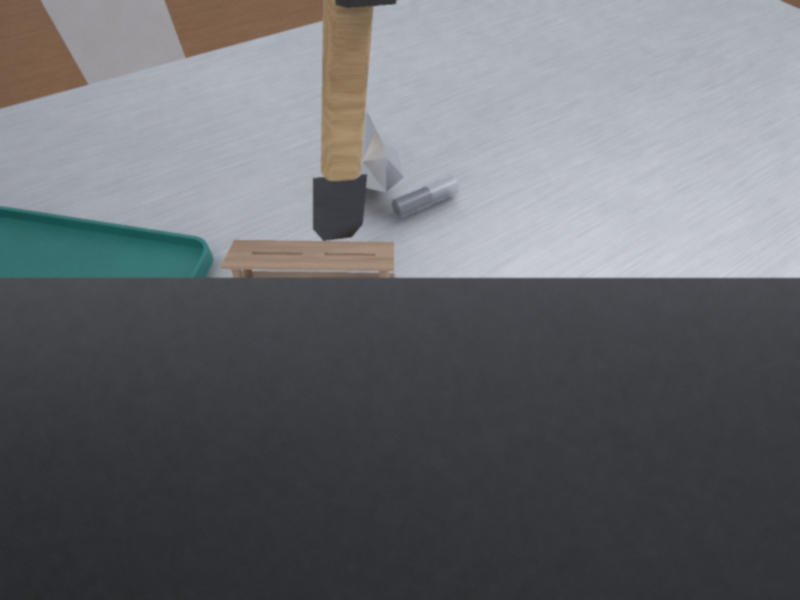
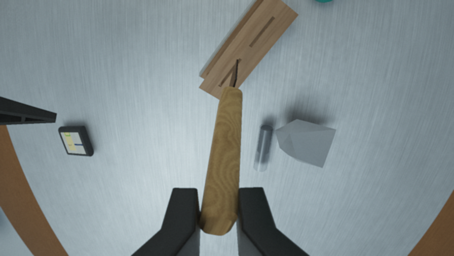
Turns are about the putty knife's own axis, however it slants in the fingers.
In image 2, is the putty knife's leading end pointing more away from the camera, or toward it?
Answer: Away
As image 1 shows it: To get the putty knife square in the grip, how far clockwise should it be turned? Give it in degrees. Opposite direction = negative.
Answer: -12
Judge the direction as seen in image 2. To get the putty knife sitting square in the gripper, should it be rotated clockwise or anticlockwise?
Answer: Anticlockwise
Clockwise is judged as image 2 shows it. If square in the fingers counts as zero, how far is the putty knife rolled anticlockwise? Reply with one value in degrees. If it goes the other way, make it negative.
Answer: -12
